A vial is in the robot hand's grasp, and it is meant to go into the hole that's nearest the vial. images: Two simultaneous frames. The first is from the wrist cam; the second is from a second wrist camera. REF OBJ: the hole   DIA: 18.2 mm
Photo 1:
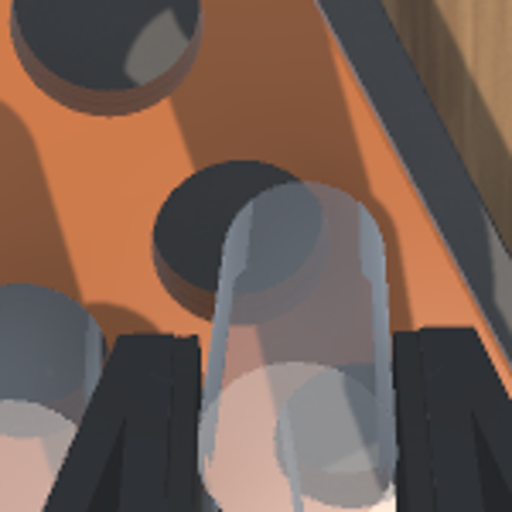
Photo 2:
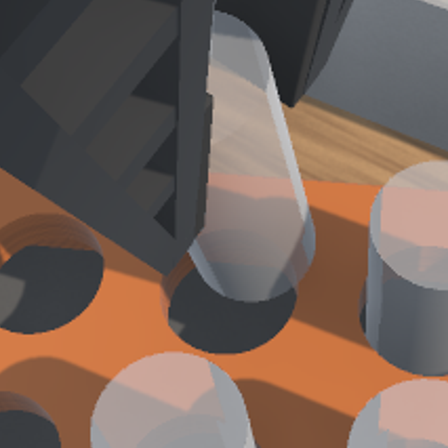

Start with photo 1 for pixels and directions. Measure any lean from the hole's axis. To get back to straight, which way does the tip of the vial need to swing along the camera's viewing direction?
Toward the camera
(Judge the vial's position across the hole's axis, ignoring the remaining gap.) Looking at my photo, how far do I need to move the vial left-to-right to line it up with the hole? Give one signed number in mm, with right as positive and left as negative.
-6 mm
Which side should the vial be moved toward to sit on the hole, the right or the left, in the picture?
left
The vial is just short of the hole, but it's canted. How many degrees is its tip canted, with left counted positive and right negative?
-6°
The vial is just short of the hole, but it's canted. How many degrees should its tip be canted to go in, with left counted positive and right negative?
+6°
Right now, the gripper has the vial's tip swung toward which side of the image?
Right
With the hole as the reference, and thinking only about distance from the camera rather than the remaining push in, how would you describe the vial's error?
Further from the camera than the target
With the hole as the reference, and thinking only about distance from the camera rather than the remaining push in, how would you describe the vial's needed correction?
Closer to the camera
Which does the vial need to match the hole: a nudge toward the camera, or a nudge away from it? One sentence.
It needs a nudge toward the camera.
